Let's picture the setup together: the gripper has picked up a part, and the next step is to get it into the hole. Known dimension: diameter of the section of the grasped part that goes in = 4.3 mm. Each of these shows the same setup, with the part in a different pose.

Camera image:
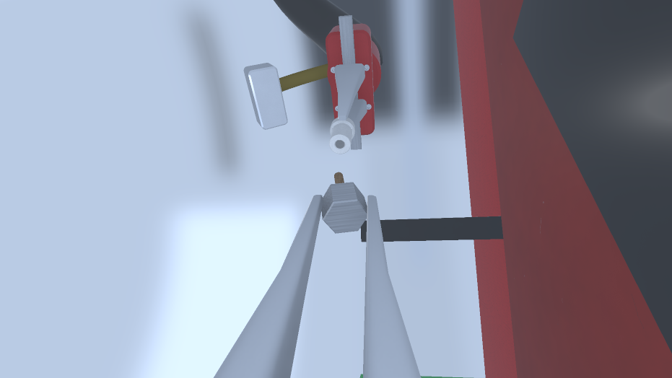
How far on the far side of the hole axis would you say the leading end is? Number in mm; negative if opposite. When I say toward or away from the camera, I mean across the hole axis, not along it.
-0.6
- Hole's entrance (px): [339, 144]
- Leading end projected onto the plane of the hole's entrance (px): [343, 144]

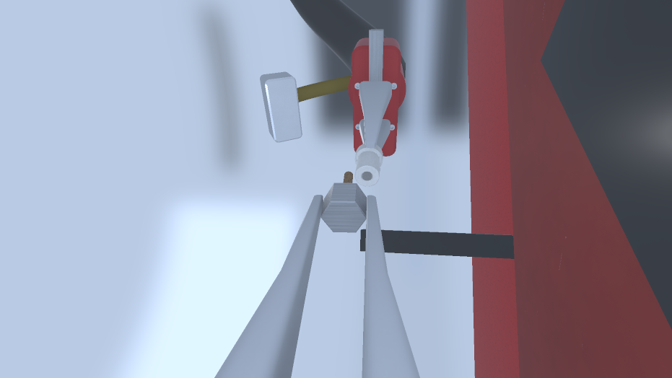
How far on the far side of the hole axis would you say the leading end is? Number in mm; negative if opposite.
-3.5
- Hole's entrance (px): [367, 176]
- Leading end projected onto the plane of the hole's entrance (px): [350, 168]

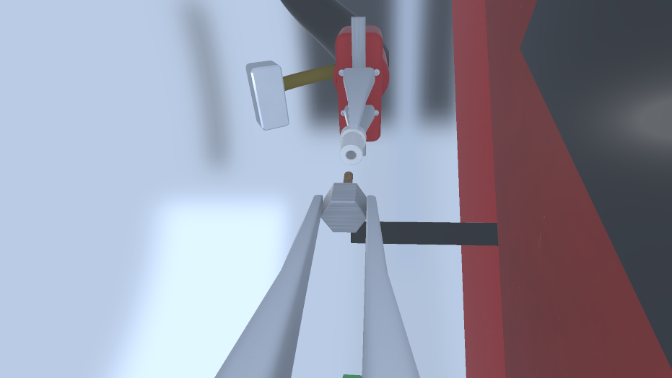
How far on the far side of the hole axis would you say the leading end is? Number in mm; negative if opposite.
0.0
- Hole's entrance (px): [351, 155]
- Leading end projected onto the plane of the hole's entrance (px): [351, 155]

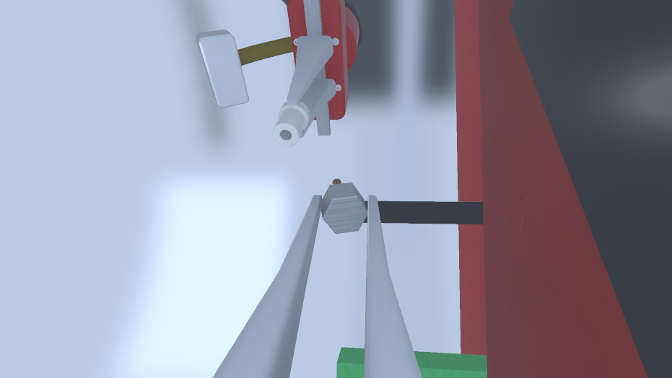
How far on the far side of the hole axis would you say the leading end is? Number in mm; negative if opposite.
12.8
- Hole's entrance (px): [285, 135]
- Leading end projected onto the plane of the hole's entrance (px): [338, 172]
